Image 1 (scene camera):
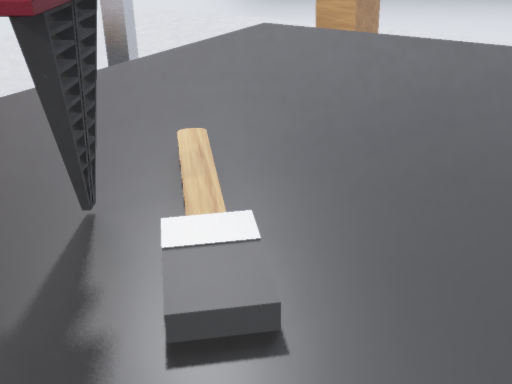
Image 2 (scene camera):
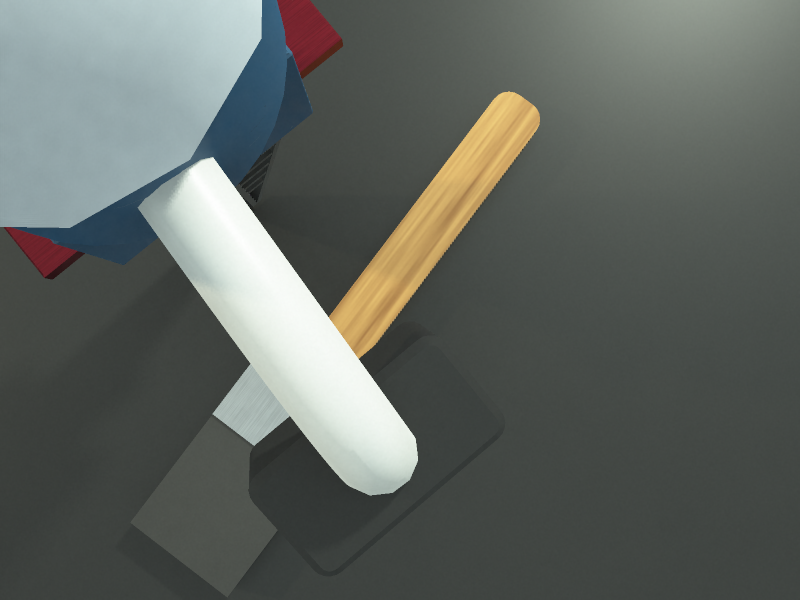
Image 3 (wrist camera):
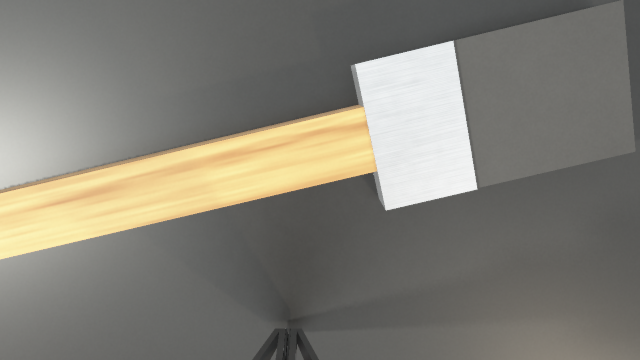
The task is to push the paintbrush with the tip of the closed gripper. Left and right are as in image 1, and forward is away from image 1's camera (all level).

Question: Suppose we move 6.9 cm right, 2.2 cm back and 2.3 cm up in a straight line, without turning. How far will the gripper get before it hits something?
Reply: All the way
